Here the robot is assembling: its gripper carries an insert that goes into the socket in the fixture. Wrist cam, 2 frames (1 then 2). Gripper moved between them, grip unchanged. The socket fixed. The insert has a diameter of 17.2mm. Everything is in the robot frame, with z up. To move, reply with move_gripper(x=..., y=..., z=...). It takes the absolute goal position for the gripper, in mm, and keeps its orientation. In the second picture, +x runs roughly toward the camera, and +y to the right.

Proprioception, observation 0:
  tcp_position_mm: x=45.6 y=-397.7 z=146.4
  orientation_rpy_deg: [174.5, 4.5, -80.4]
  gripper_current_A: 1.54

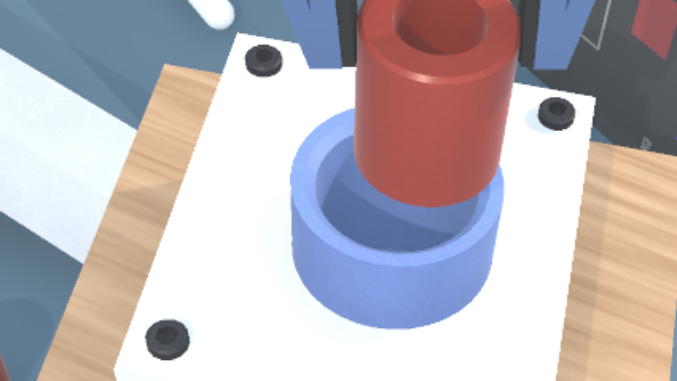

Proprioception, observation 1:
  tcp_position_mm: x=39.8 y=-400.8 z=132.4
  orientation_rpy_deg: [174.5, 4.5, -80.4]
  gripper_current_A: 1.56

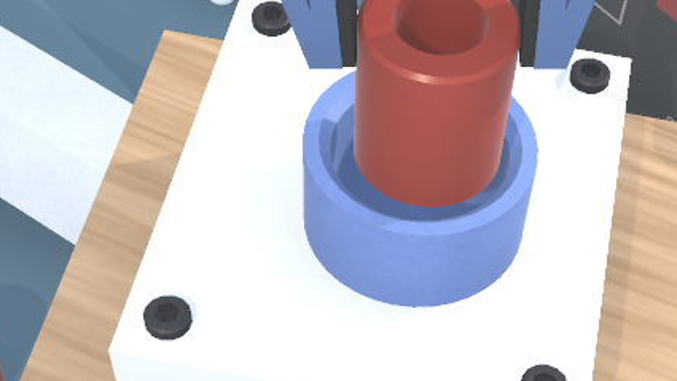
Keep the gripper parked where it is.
move_gripper(x=39.8, y=-400.8, z=132.4)

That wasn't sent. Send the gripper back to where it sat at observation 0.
move_gripper(x=45.6, y=-397.7, z=146.4)
